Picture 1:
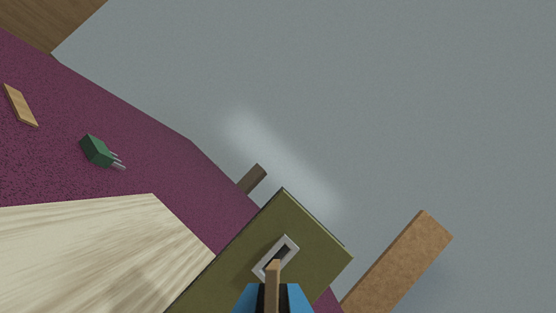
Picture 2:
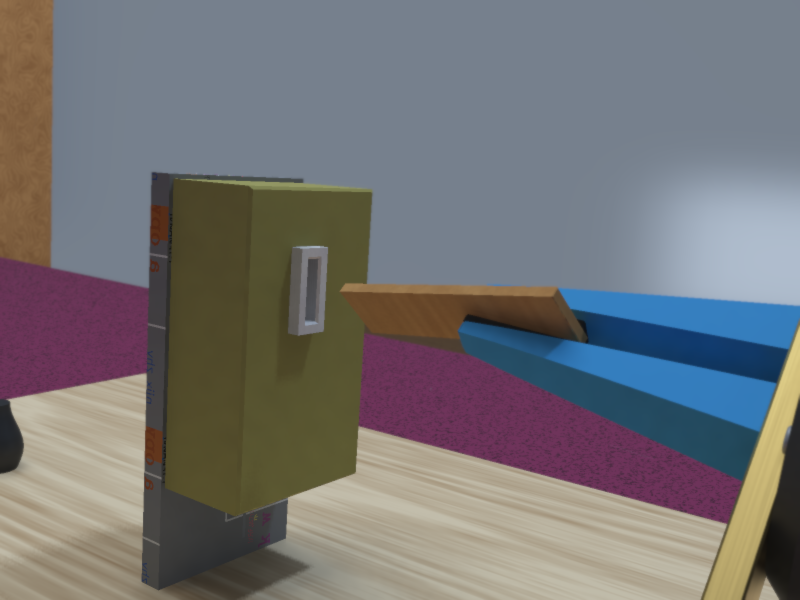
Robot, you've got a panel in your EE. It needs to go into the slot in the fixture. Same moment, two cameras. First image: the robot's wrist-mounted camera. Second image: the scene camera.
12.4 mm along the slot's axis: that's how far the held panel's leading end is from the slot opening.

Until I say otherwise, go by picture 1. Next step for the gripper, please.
Tilt the panel's rear end 11° toward the bottom of the picture, pivoting on its tip. Twist it 43° clockwise, as seen from its rear end. Move the panel 4.6 mm toward the top of the picture. Then slide it straight in.
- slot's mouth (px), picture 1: [275, 260]
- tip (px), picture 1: [276, 278]
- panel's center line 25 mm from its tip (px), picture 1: [275, 285]
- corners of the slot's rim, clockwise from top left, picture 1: [284, 243], [290, 249], [266, 276], [260, 270]
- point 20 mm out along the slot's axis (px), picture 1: [275, 271]
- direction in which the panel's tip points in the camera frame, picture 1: [0.01, 0.31, 0.95]
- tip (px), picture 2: [358, 308]
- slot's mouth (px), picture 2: [313, 291]
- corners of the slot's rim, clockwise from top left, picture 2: [309, 259], [320, 258], [316, 321], [306, 323]
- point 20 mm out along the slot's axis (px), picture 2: [373, 301]
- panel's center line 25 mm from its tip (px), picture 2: [430, 311]
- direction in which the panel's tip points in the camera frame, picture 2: [-0.70, -0.02, 0.71]
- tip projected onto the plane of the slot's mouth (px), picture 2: [321, 301]
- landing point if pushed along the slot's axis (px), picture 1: [276, 270]
